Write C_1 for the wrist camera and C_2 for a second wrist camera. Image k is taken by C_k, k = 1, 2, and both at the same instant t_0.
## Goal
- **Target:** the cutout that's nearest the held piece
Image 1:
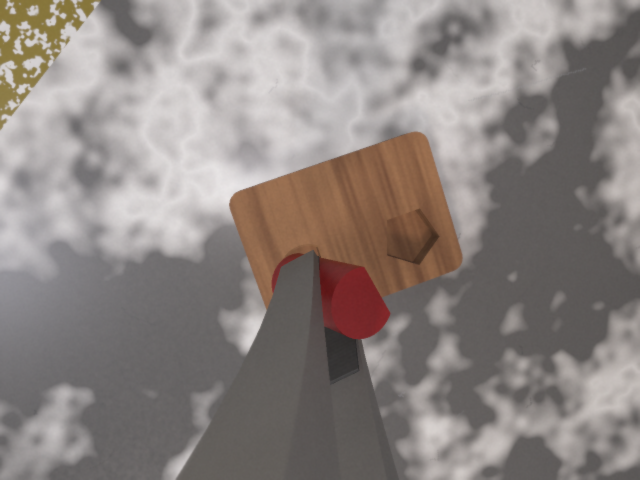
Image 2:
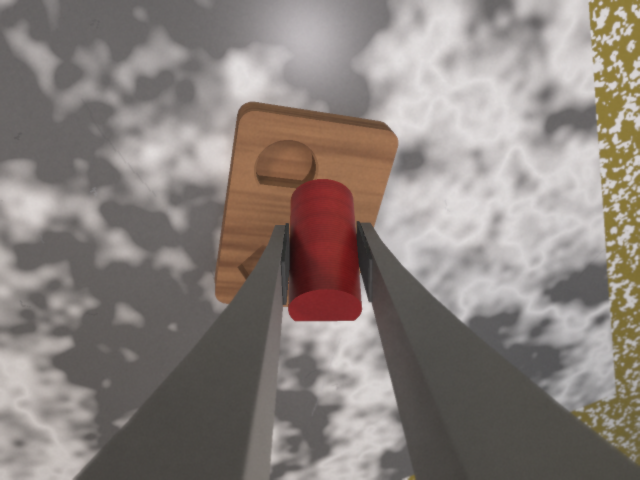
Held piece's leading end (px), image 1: (298, 282)
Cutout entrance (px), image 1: (308, 273)
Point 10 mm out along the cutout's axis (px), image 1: (312, 279)
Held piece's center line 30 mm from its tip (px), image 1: (356, 301)
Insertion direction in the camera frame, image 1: [-0.13, -0.11, 0.98]
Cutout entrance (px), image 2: (286, 170)
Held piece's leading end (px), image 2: (322, 201)
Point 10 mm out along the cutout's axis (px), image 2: (291, 185)
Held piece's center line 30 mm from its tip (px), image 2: (324, 300)
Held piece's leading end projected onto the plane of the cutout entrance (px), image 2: (304, 158)
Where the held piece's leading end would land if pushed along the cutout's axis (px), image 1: (290, 265)
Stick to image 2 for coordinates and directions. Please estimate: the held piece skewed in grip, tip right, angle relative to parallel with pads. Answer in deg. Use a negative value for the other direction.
1
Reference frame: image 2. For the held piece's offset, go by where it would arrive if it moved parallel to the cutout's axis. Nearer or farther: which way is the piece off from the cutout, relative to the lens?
Nearer
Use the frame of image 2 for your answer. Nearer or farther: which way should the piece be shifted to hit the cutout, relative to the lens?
Farther
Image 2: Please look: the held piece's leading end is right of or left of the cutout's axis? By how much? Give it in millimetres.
Right, 6.3 mm
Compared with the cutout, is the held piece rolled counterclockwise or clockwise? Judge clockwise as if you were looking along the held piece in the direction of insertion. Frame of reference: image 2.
Counterclockwise
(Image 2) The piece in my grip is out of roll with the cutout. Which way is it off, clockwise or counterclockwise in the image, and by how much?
Counterclockwise, by 14°.
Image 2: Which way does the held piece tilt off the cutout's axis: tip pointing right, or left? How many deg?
Right, 14 degrees
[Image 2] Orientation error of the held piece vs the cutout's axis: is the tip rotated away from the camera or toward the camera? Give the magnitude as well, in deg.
Toward, 15 degrees
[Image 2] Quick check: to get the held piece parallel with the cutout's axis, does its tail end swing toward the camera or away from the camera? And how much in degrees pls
Toward, 15 degrees
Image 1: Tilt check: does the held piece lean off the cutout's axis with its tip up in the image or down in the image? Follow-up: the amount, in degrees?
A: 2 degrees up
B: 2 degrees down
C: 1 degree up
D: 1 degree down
B
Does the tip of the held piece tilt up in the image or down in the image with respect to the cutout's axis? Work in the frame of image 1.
Down
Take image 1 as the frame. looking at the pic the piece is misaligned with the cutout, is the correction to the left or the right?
to the right
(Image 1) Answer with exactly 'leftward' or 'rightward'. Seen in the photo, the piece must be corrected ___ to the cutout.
rightward
